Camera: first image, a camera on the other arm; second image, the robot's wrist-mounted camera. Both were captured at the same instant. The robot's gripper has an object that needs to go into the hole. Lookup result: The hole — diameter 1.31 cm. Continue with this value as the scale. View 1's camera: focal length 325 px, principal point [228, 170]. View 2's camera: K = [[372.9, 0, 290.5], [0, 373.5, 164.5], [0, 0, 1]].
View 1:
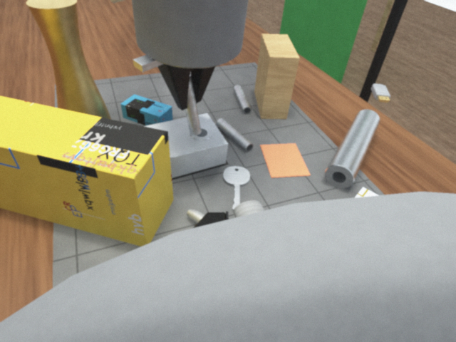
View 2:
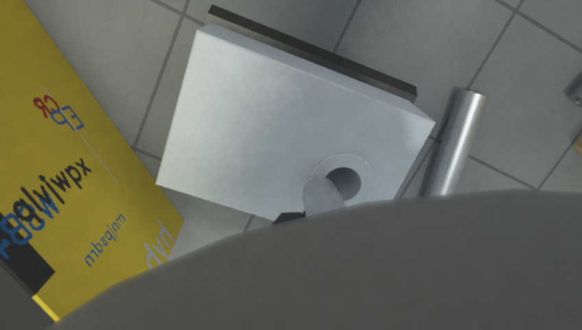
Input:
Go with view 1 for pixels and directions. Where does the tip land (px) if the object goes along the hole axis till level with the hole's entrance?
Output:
[195, 136]

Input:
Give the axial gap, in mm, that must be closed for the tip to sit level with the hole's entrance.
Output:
5.3 mm

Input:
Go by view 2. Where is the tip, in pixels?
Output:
[319, 194]

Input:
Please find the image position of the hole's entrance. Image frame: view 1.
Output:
[201, 132]

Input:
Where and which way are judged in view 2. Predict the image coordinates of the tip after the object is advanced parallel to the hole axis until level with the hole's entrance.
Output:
[318, 186]

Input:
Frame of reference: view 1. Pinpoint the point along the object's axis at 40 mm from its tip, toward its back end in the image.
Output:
[188, 94]

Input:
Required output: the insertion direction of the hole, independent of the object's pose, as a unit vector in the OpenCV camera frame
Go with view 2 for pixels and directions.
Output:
[-0.03, -0.41, 0.91]

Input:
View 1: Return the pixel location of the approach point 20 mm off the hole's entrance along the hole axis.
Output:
[201, 116]

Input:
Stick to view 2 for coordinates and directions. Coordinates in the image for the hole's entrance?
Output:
[342, 184]

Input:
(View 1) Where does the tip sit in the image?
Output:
[195, 132]

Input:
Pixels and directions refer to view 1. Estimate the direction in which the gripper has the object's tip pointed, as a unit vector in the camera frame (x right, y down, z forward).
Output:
[0.11, 0.79, 0.61]

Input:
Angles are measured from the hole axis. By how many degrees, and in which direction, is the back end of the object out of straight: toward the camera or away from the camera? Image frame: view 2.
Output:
15°, toward the camera

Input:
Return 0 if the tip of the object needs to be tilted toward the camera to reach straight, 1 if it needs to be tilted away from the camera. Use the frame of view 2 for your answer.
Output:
0

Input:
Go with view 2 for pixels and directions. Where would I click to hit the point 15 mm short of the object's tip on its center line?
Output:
[323, 206]

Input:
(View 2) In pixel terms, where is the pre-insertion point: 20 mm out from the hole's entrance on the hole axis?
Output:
[352, 216]
